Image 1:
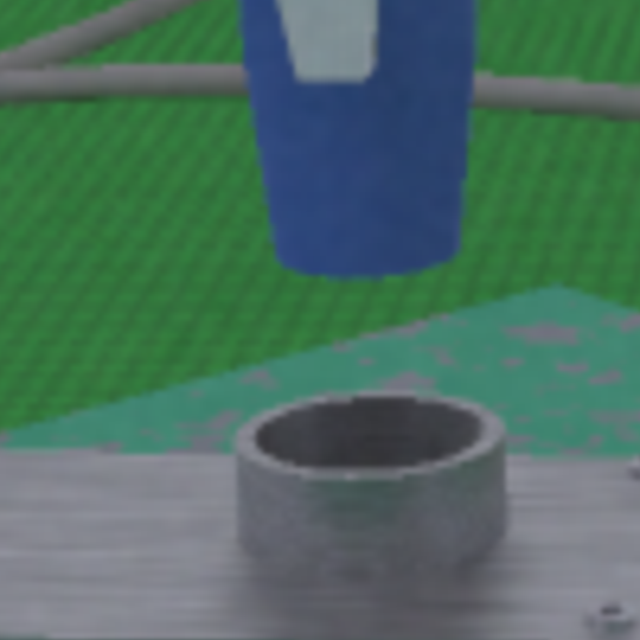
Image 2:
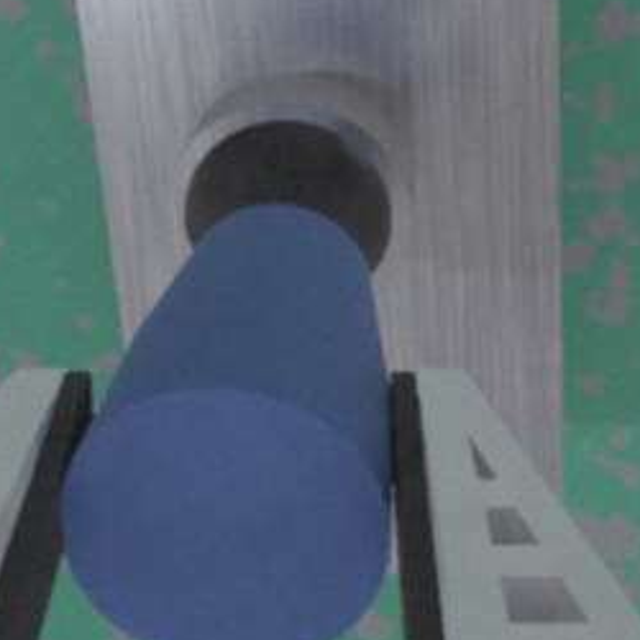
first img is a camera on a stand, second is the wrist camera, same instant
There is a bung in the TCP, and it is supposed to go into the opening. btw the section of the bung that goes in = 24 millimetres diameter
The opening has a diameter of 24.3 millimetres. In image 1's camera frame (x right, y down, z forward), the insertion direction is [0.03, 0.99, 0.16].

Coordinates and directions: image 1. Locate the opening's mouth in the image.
(369, 433)

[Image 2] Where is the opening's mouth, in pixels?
(287, 218)

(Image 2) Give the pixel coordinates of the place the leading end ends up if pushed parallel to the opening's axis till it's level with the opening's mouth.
(296, 212)

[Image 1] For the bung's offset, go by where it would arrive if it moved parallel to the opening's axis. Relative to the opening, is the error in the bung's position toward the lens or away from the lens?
Toward the lens

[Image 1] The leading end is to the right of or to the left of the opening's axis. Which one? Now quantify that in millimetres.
Right, 0.6 mm

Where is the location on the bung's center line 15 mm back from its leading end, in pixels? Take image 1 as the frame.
(361, 111)

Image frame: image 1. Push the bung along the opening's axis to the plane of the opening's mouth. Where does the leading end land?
(375, 436)

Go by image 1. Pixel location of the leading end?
(367, 251)

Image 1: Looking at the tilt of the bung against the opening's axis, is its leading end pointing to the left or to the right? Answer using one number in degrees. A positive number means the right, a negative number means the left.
0

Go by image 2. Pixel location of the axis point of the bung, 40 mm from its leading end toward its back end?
(225, 525)

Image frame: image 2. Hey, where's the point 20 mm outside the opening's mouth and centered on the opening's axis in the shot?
(268, 296)

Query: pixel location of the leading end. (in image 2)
(279, 290)
